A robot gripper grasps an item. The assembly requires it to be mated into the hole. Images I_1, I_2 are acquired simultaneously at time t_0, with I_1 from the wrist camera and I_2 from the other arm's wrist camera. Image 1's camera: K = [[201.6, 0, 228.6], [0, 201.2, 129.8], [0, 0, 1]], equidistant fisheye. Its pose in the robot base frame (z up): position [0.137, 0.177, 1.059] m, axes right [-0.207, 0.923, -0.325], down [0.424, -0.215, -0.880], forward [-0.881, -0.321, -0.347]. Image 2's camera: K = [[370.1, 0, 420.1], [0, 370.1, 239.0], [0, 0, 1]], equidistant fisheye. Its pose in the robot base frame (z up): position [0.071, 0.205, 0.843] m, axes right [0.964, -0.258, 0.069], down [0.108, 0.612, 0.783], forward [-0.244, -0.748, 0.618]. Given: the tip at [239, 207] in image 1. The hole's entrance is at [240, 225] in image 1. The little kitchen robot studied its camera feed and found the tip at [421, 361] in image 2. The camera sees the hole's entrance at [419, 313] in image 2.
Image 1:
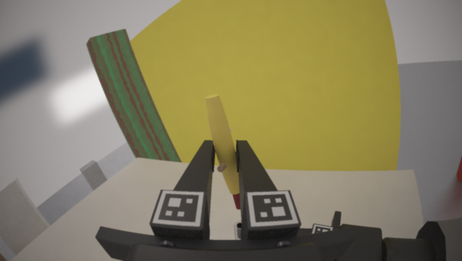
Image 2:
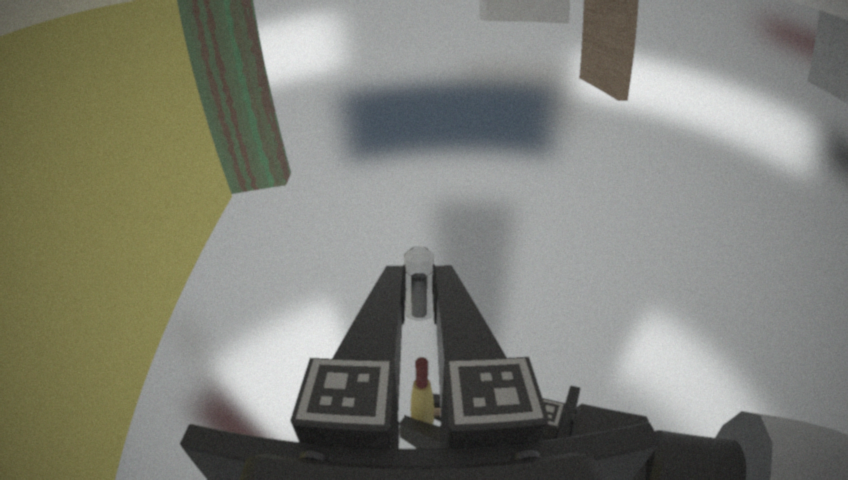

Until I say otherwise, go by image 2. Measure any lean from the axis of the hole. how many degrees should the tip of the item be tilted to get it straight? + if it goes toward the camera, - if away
-9°
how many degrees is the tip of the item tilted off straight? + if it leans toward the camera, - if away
+9°
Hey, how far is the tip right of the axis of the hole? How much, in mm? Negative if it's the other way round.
1.0
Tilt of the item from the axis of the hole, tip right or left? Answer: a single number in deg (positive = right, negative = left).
0
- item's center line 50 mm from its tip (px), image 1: [223, 142]
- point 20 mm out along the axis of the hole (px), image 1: [239, 208]
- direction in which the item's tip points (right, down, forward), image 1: [0.21, 0.91, 0.35]
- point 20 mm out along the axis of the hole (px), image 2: [419, 355]
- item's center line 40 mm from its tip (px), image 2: [422, 413]
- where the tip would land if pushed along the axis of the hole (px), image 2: [421, 315]
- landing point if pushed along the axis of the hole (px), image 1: [240, 226]
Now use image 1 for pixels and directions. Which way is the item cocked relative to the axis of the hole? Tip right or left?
right
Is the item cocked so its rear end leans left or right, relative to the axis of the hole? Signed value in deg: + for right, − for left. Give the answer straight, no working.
-8
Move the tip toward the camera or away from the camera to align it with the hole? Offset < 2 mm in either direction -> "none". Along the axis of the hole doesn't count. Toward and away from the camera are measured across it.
none
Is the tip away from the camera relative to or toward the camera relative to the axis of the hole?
toward
